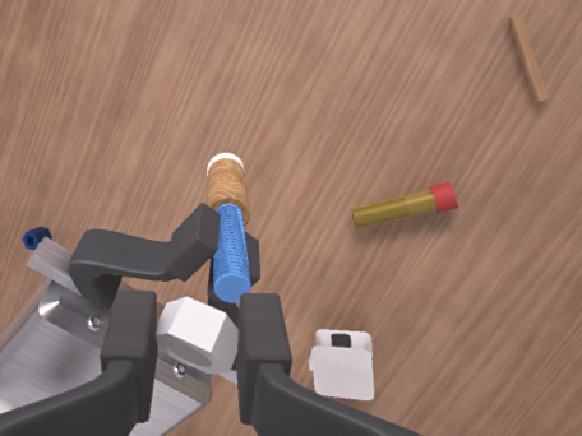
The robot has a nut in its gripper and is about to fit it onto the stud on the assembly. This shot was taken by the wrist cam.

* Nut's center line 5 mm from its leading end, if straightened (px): (204, 335)
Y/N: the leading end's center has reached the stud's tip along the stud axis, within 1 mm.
No
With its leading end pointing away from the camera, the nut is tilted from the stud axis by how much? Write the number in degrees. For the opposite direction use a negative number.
-25
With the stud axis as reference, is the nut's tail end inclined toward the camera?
No
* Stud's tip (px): (232, 289)
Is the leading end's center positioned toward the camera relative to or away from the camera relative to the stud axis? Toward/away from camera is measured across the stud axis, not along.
Toward
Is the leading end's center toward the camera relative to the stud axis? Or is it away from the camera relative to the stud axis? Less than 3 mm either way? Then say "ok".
Toward
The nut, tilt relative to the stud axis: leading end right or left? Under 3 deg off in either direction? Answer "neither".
Right
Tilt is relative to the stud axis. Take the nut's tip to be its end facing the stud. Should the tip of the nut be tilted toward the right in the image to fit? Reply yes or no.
no
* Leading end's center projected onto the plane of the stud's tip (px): (206, 272)
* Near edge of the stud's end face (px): (232, 274)
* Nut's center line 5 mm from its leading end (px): (195, 339)
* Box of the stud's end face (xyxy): [214, 274, 250, 303]
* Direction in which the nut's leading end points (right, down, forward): [0.39, -0.71, 0.59]
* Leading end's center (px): (204, 318)
